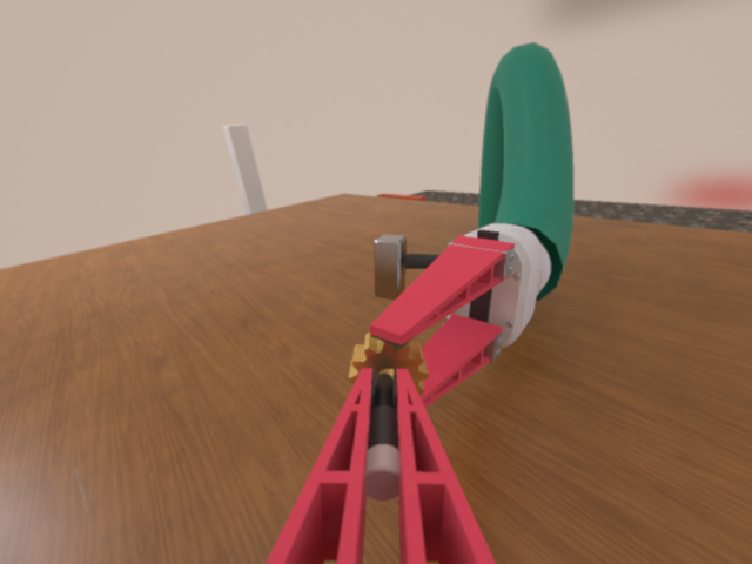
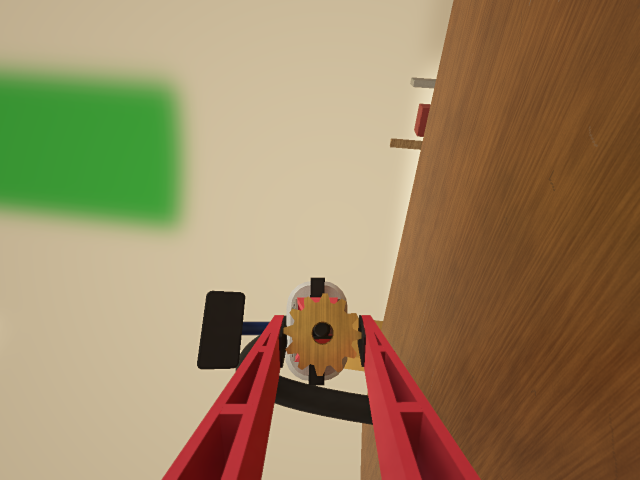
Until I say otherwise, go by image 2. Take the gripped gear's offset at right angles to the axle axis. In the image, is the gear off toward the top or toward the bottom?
Bottom
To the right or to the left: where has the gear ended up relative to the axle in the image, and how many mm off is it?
To the right, 0.8 mm
